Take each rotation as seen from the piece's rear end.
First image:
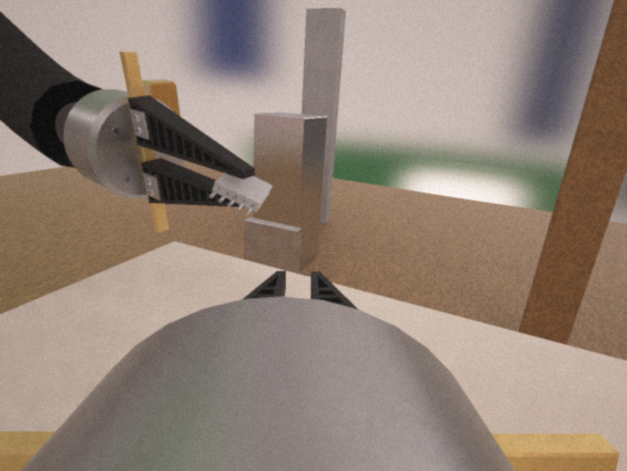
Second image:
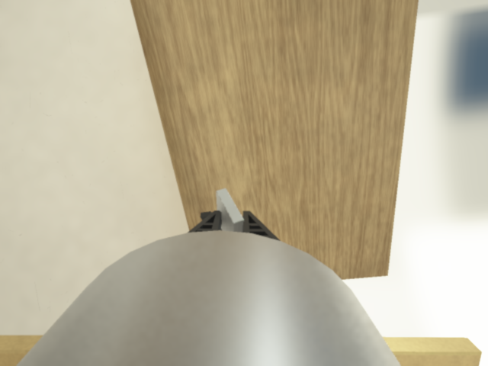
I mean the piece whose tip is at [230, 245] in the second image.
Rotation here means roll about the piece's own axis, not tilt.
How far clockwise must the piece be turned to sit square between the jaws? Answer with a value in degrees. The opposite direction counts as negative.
24
